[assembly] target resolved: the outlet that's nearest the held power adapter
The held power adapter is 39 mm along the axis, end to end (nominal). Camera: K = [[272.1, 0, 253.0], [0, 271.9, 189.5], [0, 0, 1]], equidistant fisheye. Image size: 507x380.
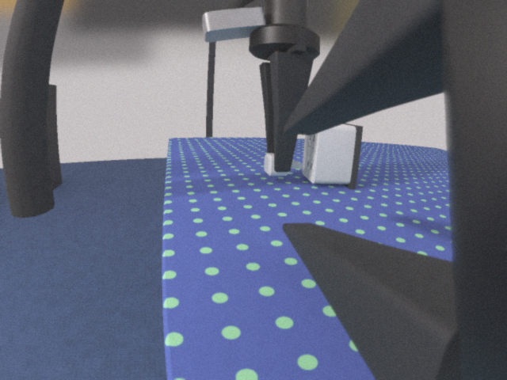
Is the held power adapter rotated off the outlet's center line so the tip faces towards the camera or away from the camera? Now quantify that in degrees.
Away, 4°
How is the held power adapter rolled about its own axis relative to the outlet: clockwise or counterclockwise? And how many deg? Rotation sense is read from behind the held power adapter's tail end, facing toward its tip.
Unclear from this view: probably between 8° clockwise and 29° counterclockwise. A closer look or another angle would help.
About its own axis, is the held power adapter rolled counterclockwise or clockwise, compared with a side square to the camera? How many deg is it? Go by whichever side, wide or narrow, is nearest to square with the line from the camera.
Can't tell exactly from this view: somewhere between 19° clockwise and 18° counterclockwise. A closer look or another angle would help.
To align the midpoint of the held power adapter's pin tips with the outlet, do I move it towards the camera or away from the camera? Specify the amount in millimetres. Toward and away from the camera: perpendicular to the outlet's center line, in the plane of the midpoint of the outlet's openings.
Can't tell exactly from this view: probably between 12.0 mm towards and 4.0 mm away. A closer look or another angle would help.
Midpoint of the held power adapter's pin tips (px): (300, 164)
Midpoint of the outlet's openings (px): (309, 165)
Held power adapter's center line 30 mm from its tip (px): (274, 164)
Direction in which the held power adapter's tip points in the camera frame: [0.98, -0.01, 0.18]
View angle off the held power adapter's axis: 70°
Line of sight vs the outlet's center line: 72°
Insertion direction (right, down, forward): [0.99, 0.01, 0.11]
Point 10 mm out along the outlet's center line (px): (301, 164)
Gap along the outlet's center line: 11.3 mm
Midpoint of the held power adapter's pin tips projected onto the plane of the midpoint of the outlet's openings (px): (309, 165)
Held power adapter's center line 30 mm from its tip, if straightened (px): (273, 164)
